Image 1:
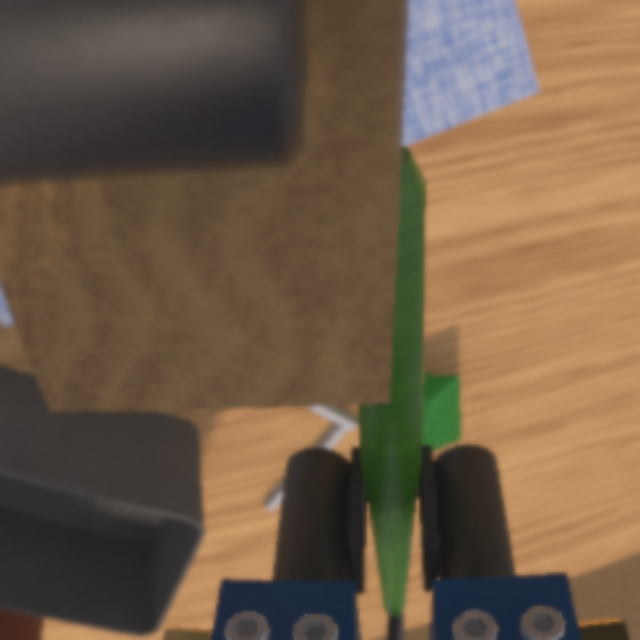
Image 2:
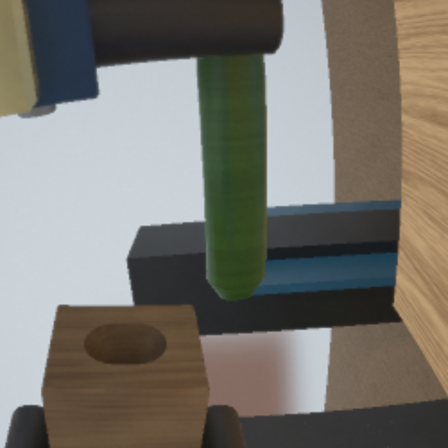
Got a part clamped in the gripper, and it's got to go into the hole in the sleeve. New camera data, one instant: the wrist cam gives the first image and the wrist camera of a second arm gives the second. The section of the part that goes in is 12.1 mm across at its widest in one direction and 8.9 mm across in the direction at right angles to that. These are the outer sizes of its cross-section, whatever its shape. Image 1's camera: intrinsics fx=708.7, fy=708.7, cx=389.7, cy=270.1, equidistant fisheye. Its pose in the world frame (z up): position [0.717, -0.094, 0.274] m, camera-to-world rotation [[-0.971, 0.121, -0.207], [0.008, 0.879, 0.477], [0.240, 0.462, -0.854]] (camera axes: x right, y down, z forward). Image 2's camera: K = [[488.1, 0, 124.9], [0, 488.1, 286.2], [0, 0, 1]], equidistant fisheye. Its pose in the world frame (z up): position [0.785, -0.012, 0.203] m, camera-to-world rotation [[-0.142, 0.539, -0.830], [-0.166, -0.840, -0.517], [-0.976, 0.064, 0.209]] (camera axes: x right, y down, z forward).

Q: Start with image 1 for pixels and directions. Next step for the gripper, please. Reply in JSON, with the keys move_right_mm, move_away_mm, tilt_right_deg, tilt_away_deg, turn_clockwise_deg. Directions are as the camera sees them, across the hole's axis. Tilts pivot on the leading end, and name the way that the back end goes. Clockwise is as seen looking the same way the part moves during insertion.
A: {"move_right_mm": -15.3, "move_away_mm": -22.8, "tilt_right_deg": -2, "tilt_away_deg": 6, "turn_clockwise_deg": 9}
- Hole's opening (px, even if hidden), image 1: [228, 287]
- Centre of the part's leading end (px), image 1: [386, 155]
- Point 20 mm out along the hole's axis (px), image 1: [252, 439]
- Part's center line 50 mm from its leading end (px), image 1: [391, 467]
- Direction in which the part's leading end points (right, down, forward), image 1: [-0.01, -0.85, -0.53]
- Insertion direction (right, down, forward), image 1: [0.03, -0.79, -0.61]
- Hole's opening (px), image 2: [125, 342]
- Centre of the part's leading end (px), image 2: [235, 292]
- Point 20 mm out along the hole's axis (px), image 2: [125, 243]
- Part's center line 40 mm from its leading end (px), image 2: [232, 97]
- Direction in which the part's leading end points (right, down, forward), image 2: [0.11, 0.85, 0.51]
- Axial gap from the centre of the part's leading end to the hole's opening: 0.5 mm
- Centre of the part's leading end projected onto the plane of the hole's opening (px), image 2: [235, 294]
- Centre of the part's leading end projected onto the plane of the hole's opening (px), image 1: [386, 150]
